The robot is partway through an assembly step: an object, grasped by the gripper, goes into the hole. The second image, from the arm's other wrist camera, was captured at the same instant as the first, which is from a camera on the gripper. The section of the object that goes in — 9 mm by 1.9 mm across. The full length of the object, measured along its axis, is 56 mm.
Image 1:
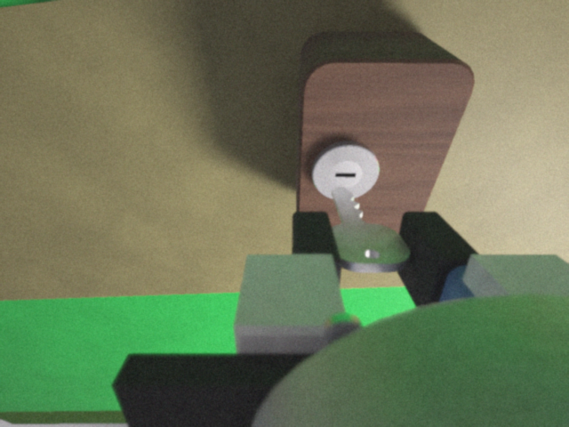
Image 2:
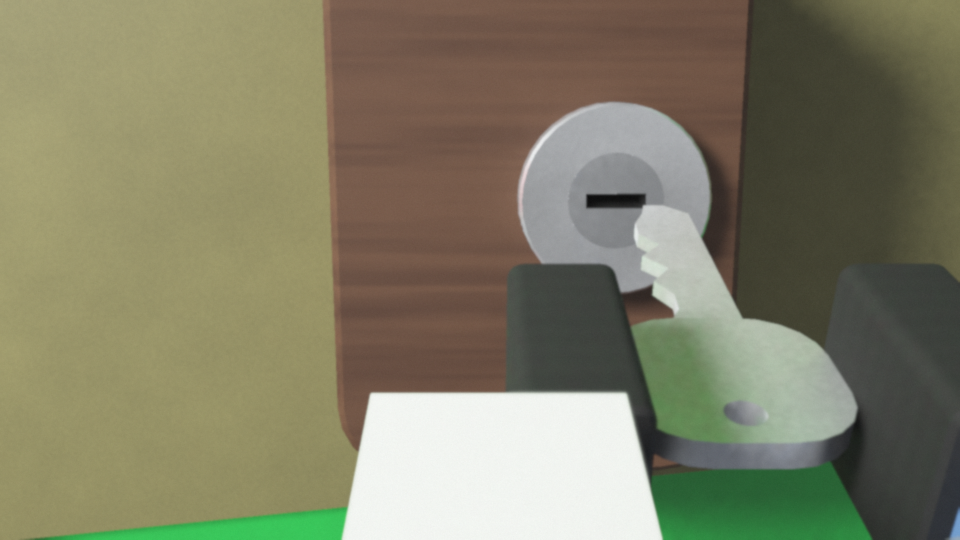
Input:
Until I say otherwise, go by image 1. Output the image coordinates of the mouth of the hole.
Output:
[345, 175]

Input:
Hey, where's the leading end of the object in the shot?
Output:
[340, 189]

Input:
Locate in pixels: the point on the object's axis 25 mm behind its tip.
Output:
[352, 215]

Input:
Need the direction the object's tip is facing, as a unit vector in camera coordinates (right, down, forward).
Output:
[0.00, -0.45, 0.89]

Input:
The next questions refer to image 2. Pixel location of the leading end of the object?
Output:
[652, 211]

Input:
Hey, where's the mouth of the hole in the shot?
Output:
[616, 201]

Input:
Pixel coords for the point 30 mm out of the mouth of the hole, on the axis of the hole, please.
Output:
[657, 233]

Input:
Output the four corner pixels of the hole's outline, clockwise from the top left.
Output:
[586, 193], [646, 193], [645, 208], [585, 208]

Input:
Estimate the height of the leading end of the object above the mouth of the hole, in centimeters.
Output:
1.08

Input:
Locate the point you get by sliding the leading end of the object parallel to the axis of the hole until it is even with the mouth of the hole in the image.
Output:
[637, 201]

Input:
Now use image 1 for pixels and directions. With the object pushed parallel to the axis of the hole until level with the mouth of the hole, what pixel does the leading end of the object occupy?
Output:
[338, 174]

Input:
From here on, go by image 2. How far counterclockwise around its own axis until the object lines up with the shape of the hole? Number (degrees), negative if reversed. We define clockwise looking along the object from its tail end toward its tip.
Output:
-0.1

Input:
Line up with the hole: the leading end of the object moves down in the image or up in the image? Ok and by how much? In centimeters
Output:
0.01 cm up

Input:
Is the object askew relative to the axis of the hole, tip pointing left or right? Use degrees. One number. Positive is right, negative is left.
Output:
1.4

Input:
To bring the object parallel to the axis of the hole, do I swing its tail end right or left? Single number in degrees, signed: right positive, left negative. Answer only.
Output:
1.4

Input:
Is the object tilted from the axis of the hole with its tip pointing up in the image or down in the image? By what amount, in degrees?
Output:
14.8° up

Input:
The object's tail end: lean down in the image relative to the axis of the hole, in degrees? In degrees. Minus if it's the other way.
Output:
14.8
